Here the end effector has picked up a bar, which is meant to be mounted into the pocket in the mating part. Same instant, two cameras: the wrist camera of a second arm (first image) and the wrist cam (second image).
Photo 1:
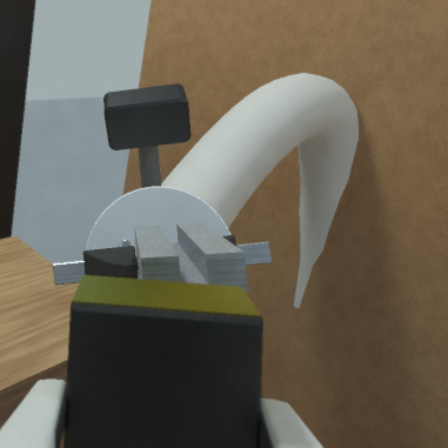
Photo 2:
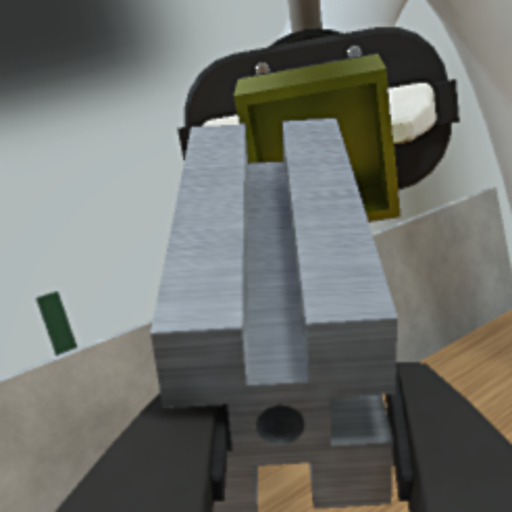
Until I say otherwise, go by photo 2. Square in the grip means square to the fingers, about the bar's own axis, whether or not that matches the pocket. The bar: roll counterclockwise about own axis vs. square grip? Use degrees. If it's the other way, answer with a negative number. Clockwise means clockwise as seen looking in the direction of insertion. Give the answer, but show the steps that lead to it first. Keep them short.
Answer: Across its tip, its midline runs from (199, 197) to (336, 188)
Square in the fingers, that would run from (198, 193) to (336, 192)
So it's rolled about 3° counterclockwise
Final answer: +3

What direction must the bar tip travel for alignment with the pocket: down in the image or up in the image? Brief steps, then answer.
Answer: Tip at (267, 192), pocket at (320, 158)
Gap along the axis ≈ 31.8 mm
Pushed straight in, it lands at (270, 153)
Its miss has a component of 5.0 px up in the image
Scale that way ≈ 4.03 px/mm
Offset = 5.0 / 4.03 = 1.2 mm
Final answer: Down

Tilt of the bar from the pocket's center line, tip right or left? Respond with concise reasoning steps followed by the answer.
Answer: Tip at (267, 192)
50 mm back along its center line: (273, 298)
If it were straight, that would be at (261, 285)
The difference has a component of 11.9 px right
At about 6.01 px/mm, that's 11.9 / 6.01 = 2.0 mm
Its back end leans asin(2.0 / 50) = 2° that way, so its tip points left
Final answer: Left

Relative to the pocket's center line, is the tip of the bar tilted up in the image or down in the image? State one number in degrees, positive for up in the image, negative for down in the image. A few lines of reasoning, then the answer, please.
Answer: Tip at (267, 192)
50 mm back along its center line: (273, 298)
If it were straight, that would be at (261, 285)
The difference has a component of 13.4 px down in the image
At about 5.54 px/mm, that's 13.4 / 5.54 = 2.4 mm
Its back end leans asin(2.4 / 50) = 3° that way, so its tip points up in the image
Final answer: +3

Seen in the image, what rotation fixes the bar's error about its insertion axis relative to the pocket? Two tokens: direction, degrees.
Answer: anticlockwise 7
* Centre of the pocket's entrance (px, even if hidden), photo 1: (157, 361)
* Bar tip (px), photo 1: (196, 308)
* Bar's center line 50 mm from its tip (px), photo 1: (179, 274)
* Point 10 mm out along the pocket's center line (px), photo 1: (156, 345)
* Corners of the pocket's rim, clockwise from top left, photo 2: (246, 105), (376, 82), (389, 209), (269, 228)
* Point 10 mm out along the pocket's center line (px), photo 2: (321, 170)
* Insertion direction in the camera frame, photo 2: [0.01, -0.53, 0.85]
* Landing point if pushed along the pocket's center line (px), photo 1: (211, 351)

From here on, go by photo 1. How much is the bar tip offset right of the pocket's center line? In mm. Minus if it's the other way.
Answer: +12.5

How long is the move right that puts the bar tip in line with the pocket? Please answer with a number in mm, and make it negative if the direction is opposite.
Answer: -12.5
